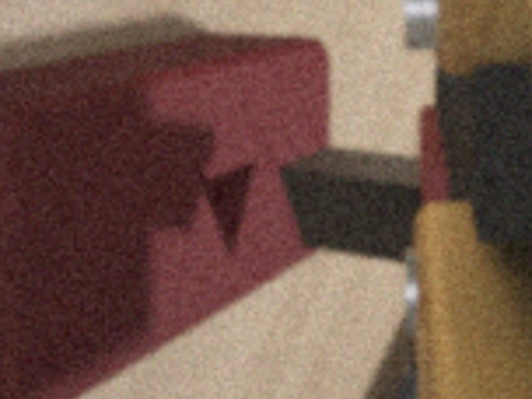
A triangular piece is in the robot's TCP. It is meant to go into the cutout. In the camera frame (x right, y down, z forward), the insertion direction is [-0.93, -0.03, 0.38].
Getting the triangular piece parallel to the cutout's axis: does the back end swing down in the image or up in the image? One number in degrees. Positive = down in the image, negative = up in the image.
-2

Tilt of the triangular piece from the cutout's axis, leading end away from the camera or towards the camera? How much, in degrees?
1 degree away

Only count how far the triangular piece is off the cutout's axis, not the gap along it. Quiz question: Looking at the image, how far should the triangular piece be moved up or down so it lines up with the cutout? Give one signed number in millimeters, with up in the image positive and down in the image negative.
-2.4 mm

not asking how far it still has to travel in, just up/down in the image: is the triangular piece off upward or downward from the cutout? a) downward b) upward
b

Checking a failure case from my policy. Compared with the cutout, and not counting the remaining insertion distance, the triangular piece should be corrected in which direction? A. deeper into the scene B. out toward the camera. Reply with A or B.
A

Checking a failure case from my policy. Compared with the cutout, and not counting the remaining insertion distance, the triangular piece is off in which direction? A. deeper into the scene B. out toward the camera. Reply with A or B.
B

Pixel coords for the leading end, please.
(303,186)

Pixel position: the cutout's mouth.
(230,201)

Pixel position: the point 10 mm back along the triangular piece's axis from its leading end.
(389,198)

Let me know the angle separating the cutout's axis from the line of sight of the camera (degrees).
60

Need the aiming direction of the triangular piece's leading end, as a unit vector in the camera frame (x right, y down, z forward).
[-0.92, -0.07, 0.39]

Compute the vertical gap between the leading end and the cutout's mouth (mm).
10.7

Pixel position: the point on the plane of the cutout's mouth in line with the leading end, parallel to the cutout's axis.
(216,178)
